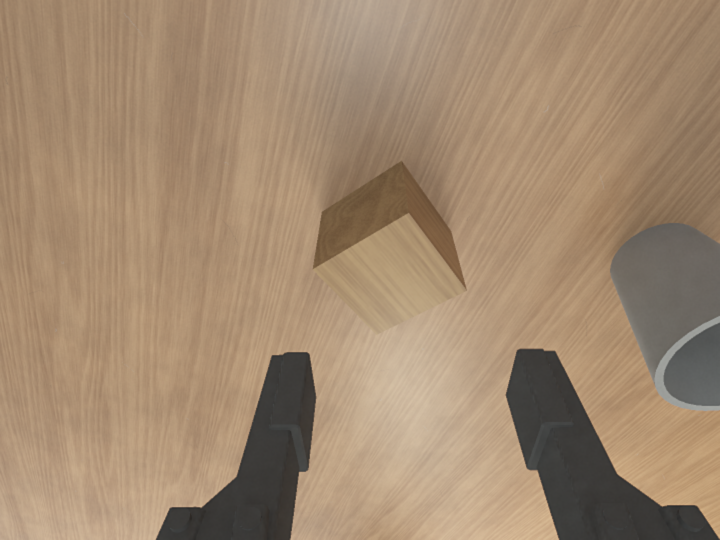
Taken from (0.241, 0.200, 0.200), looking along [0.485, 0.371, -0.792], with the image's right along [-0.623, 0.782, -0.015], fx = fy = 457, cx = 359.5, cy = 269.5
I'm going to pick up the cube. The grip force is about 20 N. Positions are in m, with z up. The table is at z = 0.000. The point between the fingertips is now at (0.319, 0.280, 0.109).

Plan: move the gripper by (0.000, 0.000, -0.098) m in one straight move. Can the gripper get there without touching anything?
No

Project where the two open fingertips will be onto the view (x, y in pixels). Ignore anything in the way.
(333, 212) and (459, 209)

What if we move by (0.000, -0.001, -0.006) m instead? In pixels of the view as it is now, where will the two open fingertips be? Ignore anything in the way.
(311, 358) and (502, 355)

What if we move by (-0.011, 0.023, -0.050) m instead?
(389, 286) and (540, 283)

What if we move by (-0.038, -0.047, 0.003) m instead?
(236, 212) and (507, 204)

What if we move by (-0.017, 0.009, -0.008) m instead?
(371, 341) and (567, 337)

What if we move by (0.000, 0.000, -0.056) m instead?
(326, 265) and (475, 261)

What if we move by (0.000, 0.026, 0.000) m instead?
(379, 408) and (563, 406)

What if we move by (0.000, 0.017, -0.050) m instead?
(359, 296) and (508, 293)

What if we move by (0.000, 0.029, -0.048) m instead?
(382, 313) and (528, 310)
